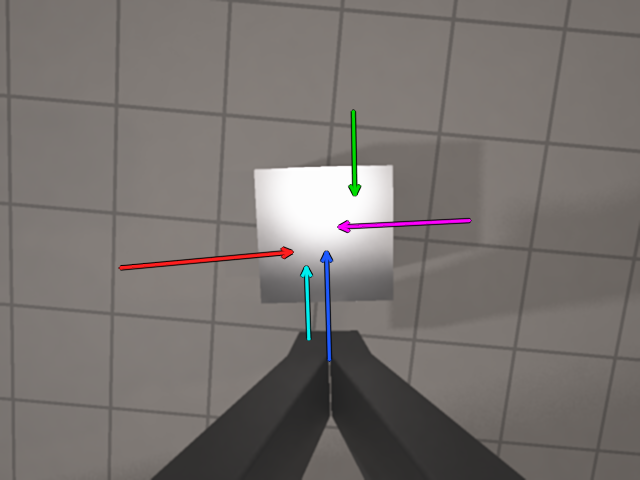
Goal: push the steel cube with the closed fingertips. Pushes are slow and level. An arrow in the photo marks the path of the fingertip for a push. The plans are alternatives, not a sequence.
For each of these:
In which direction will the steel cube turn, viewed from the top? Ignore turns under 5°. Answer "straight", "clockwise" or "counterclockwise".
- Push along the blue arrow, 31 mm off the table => straight
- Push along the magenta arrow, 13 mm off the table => straight
